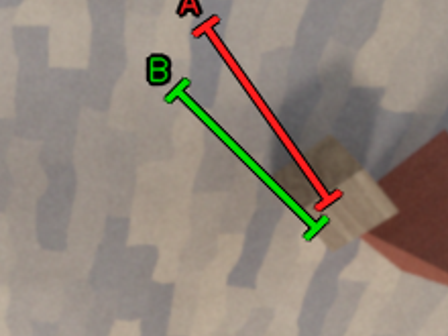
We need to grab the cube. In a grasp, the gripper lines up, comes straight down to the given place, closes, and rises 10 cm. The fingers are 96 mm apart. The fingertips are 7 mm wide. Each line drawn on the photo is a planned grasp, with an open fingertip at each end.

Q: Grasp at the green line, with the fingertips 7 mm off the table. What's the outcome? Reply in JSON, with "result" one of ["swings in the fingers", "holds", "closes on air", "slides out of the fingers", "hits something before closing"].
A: {"result": "slides out of the fingers"}
